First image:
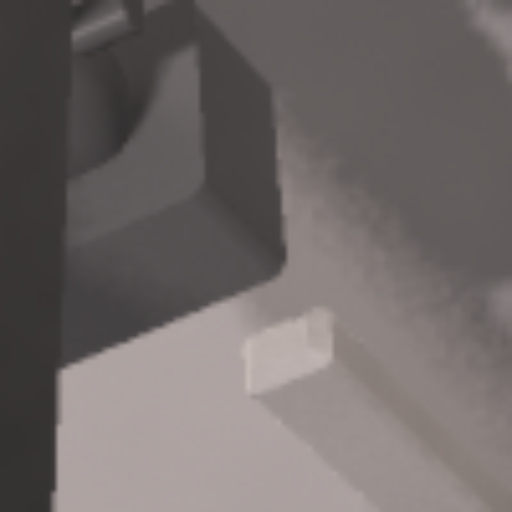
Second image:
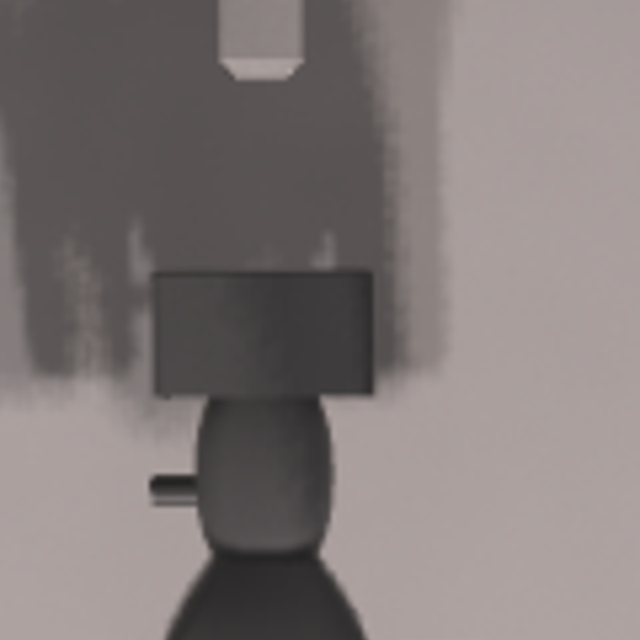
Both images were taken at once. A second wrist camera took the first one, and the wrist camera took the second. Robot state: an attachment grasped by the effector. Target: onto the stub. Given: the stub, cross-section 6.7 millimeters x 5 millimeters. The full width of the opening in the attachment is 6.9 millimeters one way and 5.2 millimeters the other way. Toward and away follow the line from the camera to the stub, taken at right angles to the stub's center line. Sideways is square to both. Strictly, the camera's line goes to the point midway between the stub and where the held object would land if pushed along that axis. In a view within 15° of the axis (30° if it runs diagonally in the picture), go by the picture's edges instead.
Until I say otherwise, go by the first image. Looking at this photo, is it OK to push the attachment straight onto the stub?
Yes. It's lined up and straight, so push it straight on.

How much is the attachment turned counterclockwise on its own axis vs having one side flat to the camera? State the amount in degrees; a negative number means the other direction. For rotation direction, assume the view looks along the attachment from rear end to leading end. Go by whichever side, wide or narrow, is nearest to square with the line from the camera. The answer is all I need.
-32.1
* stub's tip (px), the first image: [279, 341]
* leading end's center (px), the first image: [158, 226]
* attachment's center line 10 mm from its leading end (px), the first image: [70, 142]
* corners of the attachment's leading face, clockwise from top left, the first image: [38, 181], [272, 78], [290, 275], [36, 383]
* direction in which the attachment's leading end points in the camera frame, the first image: [0.38, 0.62, 0.69]
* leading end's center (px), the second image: [262, 269]
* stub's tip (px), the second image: [260, 75]
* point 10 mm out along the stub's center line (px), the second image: [261, 201]
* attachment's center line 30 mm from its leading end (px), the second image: [265, 633]
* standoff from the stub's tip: 15.4 mm
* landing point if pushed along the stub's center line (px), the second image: [260, 75]
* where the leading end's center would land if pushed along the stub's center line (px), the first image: [279, 341]
